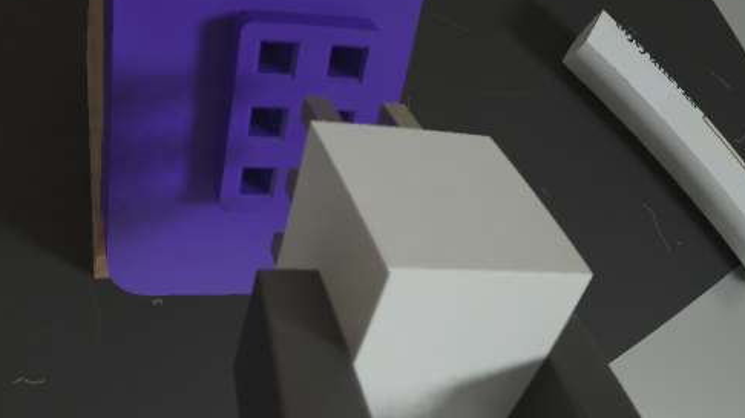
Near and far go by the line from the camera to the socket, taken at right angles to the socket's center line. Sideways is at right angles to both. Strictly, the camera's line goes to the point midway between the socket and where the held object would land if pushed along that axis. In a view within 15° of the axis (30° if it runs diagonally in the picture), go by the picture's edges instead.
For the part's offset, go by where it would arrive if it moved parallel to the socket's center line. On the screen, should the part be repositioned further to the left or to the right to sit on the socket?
It should be repositioned further to the left.
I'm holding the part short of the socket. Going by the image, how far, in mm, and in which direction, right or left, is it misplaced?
0.8 mm, right
